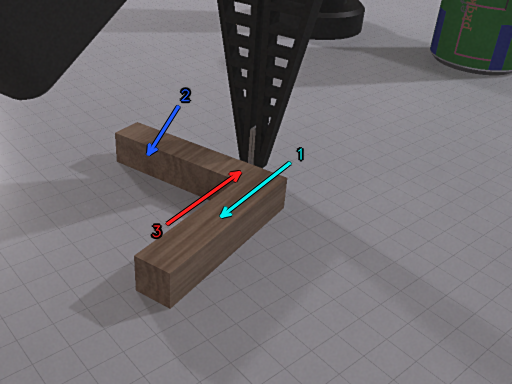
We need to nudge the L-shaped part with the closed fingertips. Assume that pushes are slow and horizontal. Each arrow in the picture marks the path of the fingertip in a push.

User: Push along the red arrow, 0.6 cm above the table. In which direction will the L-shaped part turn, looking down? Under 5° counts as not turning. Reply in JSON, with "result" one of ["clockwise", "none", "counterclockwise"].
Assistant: {"result": "none"}
